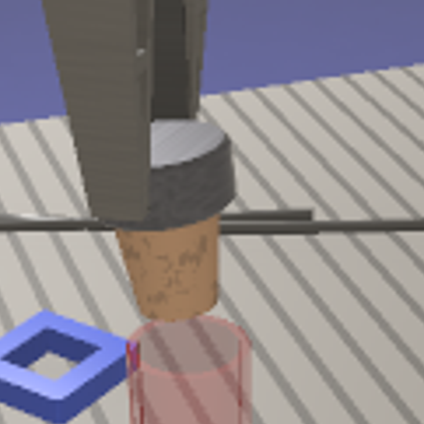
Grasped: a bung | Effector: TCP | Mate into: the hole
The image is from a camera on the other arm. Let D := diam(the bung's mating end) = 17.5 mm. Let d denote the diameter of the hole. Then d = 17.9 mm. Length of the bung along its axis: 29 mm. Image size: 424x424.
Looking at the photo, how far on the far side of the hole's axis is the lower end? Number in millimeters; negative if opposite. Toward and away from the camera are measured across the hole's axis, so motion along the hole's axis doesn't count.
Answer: 1

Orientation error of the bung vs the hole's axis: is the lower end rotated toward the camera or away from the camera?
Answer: Toward

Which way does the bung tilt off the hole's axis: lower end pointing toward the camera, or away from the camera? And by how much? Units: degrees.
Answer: Toward, 5 degrees

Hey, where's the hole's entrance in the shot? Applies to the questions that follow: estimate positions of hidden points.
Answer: [188, 345]

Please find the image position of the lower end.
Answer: [178, 303]

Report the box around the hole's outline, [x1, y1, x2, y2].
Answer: [136, 319, 240, 373]

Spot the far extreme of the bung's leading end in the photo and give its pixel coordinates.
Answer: [178, 287]

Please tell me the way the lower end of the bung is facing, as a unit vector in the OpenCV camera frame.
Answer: [0.12, 0.90, 0.43]

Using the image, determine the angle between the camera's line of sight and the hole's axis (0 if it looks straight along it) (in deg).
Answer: 58 degrees

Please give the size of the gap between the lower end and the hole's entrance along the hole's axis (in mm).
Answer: 8 mm

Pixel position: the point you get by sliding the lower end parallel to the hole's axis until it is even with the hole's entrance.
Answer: [180, 343]
